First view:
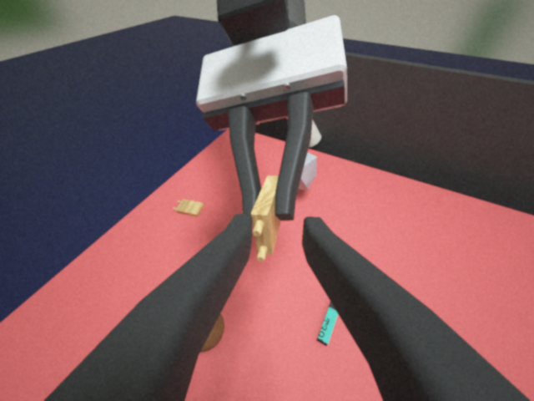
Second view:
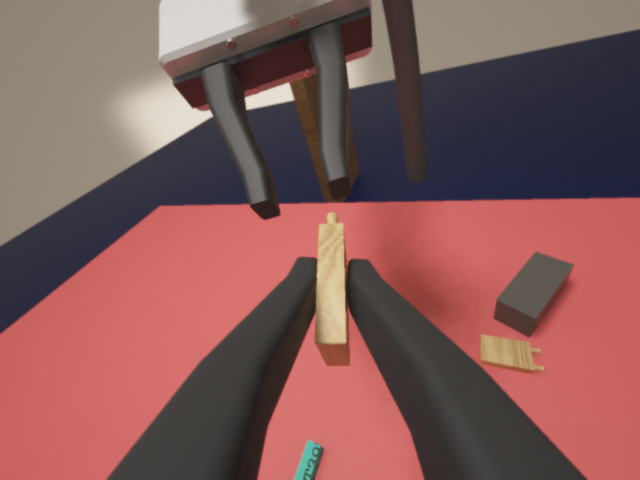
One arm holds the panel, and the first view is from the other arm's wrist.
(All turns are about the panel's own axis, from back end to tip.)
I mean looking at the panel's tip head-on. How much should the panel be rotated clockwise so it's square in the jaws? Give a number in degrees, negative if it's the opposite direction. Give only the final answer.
-8

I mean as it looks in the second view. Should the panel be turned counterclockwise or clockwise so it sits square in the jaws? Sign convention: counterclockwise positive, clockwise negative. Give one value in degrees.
-8

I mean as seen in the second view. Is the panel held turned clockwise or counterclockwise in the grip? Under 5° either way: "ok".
counterclockwise
